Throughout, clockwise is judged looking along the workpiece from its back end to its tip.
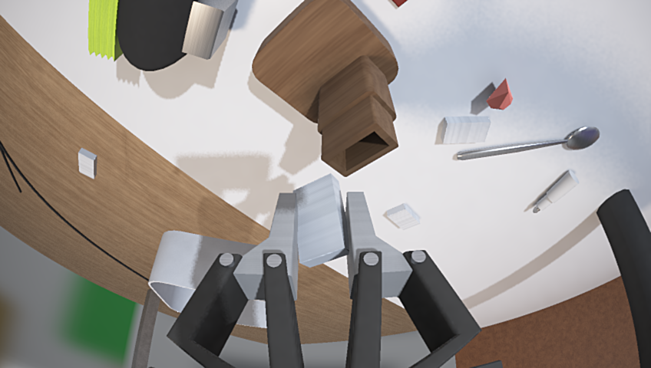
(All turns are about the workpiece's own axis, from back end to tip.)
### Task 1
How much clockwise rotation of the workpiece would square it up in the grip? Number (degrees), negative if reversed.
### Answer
30
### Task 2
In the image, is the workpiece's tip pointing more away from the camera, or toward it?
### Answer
Away
